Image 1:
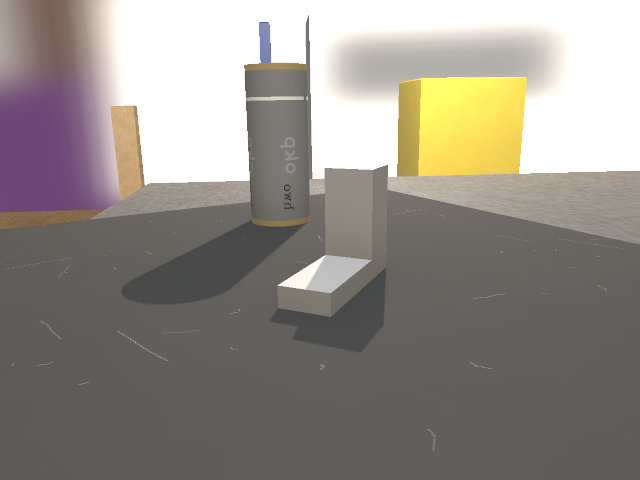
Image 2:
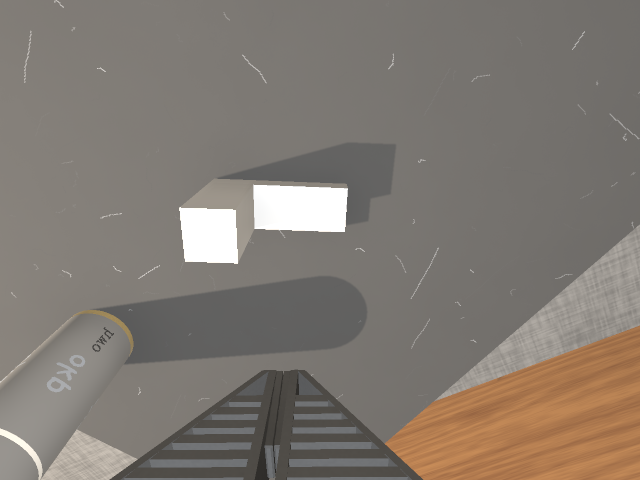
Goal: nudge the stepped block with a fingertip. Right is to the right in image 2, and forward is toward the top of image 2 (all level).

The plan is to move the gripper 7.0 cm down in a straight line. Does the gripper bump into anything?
No
